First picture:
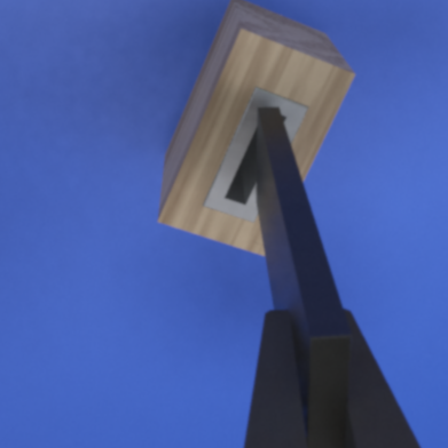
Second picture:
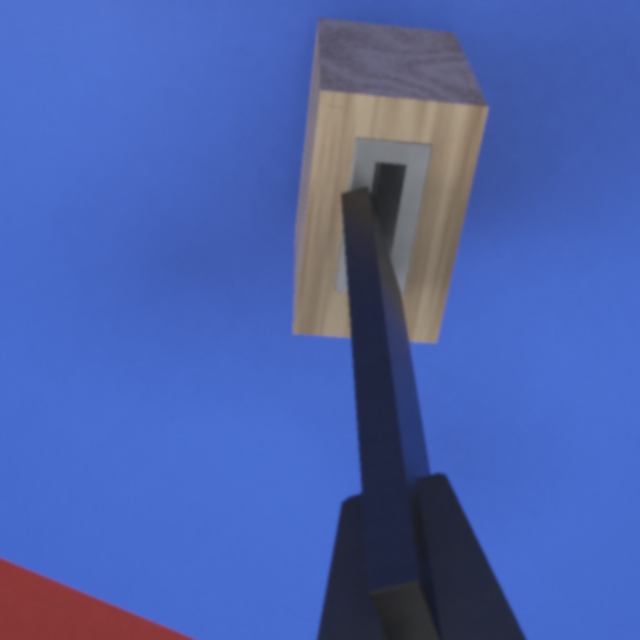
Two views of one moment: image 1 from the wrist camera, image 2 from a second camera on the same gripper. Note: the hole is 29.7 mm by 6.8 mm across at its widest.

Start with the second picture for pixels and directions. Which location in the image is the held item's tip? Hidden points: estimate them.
(372, 244)

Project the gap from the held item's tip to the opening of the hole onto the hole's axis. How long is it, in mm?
4 mm

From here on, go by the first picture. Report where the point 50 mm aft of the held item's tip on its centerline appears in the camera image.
(290, 255)

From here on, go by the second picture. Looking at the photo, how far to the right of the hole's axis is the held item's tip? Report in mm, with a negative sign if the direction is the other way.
-3

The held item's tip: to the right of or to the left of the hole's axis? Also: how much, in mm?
left, 3 mm

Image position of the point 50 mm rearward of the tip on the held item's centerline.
(392, 408)

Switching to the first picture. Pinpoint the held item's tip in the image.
(267, 155)

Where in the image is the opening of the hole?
(255, 158)

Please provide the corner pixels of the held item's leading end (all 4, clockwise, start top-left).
(257, 107), (279, 106), (276, 200), (256, 201)

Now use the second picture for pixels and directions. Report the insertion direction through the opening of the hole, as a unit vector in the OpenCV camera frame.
[-0.06, -0.49, 0.87]

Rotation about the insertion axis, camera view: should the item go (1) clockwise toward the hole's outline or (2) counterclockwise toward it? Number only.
1

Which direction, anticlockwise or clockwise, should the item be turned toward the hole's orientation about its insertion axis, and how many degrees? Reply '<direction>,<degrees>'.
clockwise,23

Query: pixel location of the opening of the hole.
(381, 222)

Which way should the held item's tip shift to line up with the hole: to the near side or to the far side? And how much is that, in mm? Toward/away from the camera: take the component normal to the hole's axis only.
near side, 3 mm

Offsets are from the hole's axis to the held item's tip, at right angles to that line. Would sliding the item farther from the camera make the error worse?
Yes

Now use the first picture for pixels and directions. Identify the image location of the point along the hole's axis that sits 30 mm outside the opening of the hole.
(265, 209)

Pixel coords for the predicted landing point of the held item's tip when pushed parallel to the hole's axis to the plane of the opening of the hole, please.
(266, 149)

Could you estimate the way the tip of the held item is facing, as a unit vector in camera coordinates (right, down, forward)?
[-0.11, -0.31, 0.95]

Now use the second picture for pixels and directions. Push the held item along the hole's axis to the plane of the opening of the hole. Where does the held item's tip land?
(370, 235)

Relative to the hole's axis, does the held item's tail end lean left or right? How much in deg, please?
0 degrees
